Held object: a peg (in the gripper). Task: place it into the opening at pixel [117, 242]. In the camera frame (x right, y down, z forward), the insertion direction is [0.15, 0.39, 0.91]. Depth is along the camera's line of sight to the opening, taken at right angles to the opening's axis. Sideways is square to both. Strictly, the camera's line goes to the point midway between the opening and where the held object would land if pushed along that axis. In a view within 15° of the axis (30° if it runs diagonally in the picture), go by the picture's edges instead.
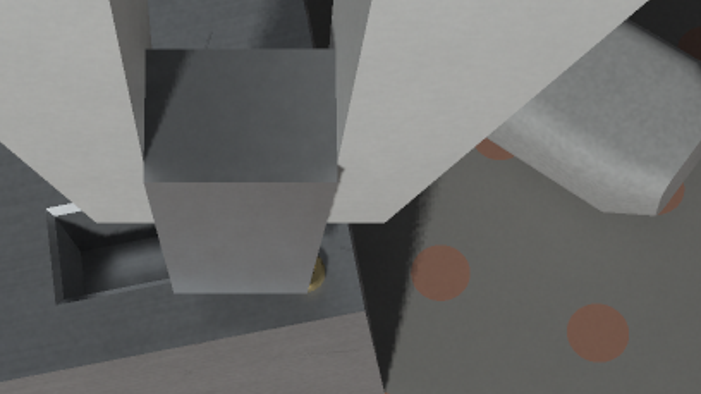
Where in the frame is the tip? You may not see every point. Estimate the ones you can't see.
(240, 246)

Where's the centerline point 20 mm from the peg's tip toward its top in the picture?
(240, 204)

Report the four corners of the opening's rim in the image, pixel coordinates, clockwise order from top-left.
(52, 213), (172, 189), (184, 272), (62, 297)

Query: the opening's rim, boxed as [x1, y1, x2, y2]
[52, 189, 184, 297]

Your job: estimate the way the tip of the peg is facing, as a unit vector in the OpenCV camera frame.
[0.00, 0.24, 0.97]

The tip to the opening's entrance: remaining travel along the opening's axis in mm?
8.9 mm

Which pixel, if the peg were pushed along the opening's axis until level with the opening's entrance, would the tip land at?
(252, 273)

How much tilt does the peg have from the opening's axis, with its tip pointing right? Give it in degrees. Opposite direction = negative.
-3

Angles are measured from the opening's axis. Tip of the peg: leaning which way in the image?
Left

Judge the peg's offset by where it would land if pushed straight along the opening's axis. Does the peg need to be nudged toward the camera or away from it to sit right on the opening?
Away from it

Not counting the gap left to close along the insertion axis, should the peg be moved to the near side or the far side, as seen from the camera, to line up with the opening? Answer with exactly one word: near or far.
far

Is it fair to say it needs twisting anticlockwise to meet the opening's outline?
Yes

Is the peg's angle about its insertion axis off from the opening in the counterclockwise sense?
No.

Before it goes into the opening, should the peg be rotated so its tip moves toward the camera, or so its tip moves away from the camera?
It should be rotated so its tip moves toward the camera.

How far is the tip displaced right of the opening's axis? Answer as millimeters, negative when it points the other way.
11.4

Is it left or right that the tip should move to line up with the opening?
Left

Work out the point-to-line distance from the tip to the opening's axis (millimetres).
15.9

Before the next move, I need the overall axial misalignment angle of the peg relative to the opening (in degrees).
12
